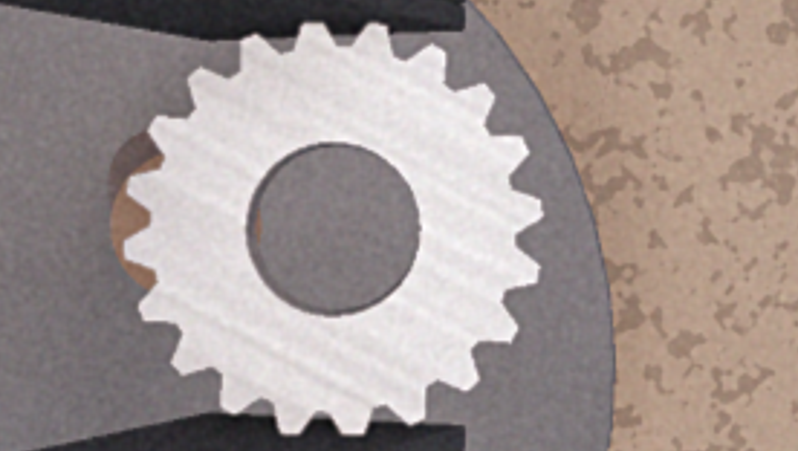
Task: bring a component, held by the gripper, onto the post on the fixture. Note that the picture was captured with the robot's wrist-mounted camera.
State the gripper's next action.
Swing the component's tail end 9.1° right and 4.0° down in the image, pivoting on its leading end. Shift the component 11 mm left. Then push it straight on.

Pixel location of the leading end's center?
(337, 227)

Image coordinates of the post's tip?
(186, 225)

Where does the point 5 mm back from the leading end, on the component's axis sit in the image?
(335, 228)

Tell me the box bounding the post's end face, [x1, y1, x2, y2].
[111, 151, 261, 299]

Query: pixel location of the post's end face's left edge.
(110, 226)

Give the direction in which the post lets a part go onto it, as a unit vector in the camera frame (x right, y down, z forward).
[-0.16, -0.07, 0.98]

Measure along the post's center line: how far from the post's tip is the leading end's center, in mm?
Can't tell exactly from nearly end-on: about 1 to 15 mm. A look from the side would settle it.

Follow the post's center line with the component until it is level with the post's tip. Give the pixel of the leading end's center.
(330, 222)
